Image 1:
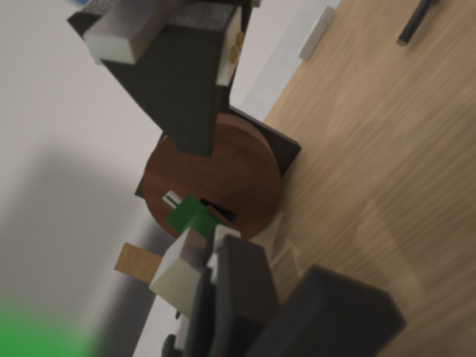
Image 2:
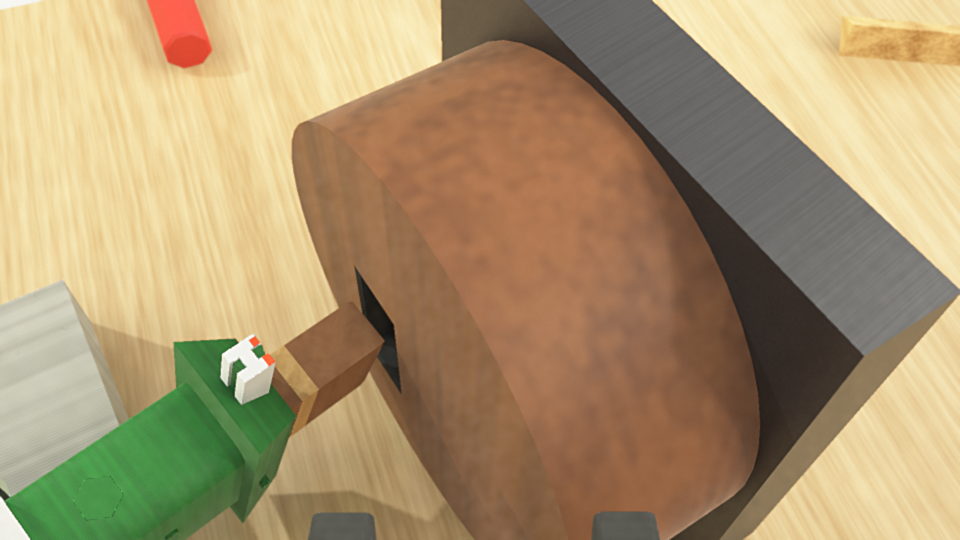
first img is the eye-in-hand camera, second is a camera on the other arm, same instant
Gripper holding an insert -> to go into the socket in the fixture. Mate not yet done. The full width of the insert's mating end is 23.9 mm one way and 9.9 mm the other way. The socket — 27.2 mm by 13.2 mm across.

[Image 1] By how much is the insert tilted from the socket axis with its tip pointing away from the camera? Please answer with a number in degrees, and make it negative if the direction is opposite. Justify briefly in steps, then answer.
If it were straight, the insert would be seen about 32° from end-on
It's seen about 20° from end-on
Its tail end leans 32 - 20 = 12° towards the camera, so its tip points away from the camera
Answer: +12
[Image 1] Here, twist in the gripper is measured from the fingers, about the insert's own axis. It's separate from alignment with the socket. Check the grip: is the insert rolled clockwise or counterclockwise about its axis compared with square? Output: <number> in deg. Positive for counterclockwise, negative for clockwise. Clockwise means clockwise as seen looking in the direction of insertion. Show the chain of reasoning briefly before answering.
Across its tip, its midline runs from [205, 209] to [229, 230]
Square in the fingers, that would run from [202, 213] to [232, 226]
So it's rolled about 18° clockwise
Answer: -18
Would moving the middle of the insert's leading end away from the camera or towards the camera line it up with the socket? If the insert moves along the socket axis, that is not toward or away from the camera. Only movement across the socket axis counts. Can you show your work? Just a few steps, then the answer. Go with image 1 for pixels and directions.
Image 1: tip at [217, 220], socket at [215, 214]
Image 2: tip at [358, 342], socket at [379, 333]
Let g be the gap along the axis, d the offset away from image 1's camera, and s the offset to the right in image 1
s ≈ 1.9 mm
In image 1 it looks 4.1 mm out along the axis: 0.51 g + 0.86 d - 0.01 s = 4.1
In image 2 it looks 4.2 mm out along the axis: 0.98 g + 0.14 d + 0.12 s = 4.2
Solving: g = 3.7 mm, d = 2.6 mm
Answer: towards
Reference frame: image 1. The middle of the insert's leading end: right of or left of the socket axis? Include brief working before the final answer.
Tip at [217, 220], socket at [215, 214]
Gap along the axis ≈ 3.7 mm
Pushed straight in, it lands at [217, 217]
Its miss has a component of 2.7 px right
Scale that way ≈ 1.45 px/mm
Offset = 2.7 / 1.45 = 1.9 mm
Answer: right
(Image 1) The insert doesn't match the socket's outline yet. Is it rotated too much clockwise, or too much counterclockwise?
It's rotated too much clockwise.
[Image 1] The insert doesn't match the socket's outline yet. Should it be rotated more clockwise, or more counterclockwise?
It should be rotated more counterclockwise.
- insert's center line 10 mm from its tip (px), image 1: [216, 225]
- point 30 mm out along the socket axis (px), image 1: [212, 239]
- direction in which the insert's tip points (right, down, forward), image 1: [-0.03, -0.20, 0.98]
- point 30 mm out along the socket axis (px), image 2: [232, 411]
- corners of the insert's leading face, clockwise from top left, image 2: [352, 301], [384, 341], [364, 380], [336, 344]
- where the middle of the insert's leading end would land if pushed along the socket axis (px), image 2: [375, 333]
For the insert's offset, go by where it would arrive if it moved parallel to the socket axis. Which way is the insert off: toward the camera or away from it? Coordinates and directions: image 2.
Away from the camera, 3.2 mm.
